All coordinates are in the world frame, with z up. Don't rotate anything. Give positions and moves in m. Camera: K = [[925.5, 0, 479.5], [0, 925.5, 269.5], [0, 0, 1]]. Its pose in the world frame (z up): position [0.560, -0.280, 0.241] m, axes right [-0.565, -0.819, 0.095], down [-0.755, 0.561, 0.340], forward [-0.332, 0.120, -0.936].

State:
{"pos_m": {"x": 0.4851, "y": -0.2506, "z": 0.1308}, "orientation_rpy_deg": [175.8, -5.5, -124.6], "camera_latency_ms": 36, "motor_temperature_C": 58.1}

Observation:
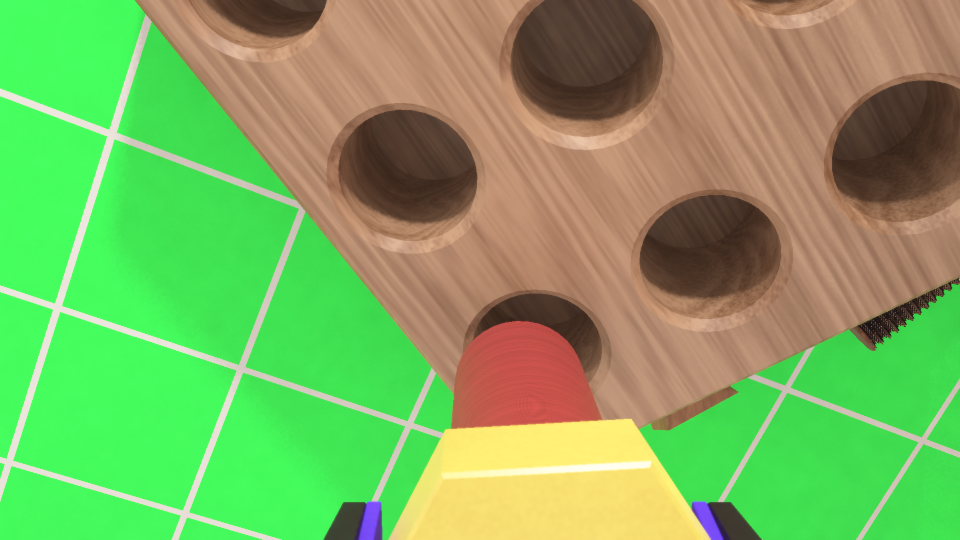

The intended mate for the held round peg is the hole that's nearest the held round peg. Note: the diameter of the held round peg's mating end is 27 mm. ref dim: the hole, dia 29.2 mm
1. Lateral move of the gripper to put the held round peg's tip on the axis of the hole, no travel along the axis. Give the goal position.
{"x": 0.4822, "y": -0.2525, "z": 0.1312}
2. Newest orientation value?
[175.8, -5.5, -124.6]
